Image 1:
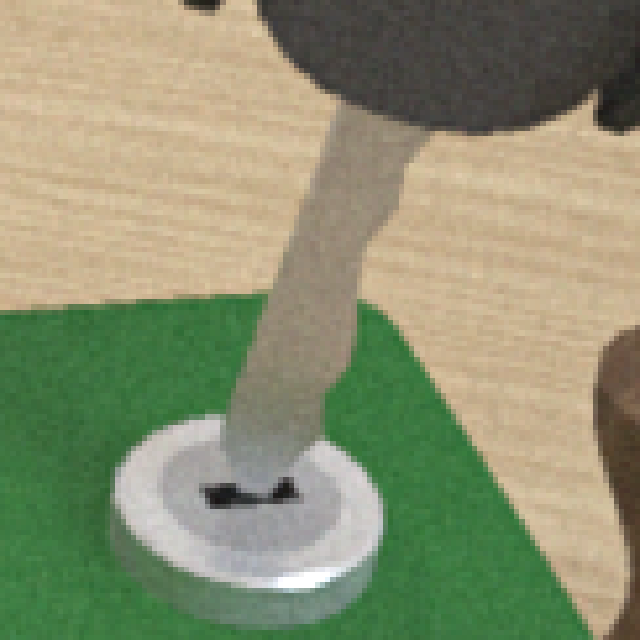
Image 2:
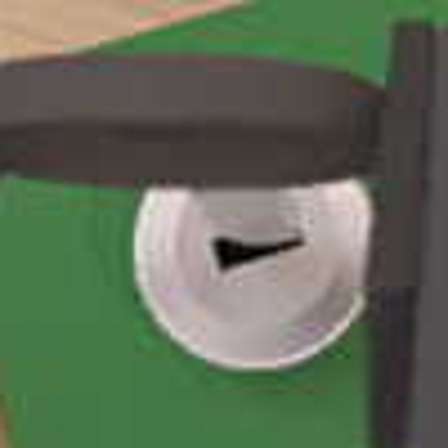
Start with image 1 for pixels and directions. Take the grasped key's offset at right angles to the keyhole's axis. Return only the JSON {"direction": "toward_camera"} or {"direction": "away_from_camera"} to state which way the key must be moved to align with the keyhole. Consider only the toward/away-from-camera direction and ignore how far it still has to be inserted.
{"direction": "away_from_camera"}
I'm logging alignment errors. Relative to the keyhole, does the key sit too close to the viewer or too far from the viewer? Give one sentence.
It sits too close to the viewer.
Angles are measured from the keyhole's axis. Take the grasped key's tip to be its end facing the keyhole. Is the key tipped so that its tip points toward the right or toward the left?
Its tip points toward the left.
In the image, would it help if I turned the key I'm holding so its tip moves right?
Yes
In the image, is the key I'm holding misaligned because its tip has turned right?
No
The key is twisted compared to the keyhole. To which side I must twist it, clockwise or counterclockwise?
Counterclockwise
